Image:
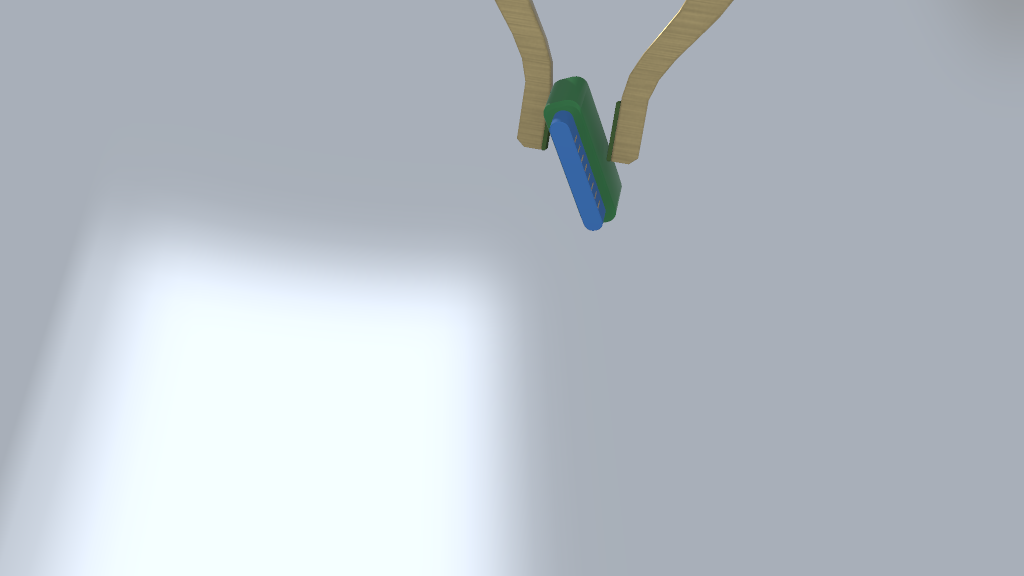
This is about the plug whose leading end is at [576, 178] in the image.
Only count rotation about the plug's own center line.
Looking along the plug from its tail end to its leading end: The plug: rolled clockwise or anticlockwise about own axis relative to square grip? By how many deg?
Clockwise, 24°
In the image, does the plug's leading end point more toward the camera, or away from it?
Toward
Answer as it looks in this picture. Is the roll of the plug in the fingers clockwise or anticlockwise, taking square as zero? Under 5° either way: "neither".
Anticlockwise
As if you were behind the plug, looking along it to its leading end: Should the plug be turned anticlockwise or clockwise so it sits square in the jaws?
Anticlockwise
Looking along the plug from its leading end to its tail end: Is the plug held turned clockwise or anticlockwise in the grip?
Anticlockwise
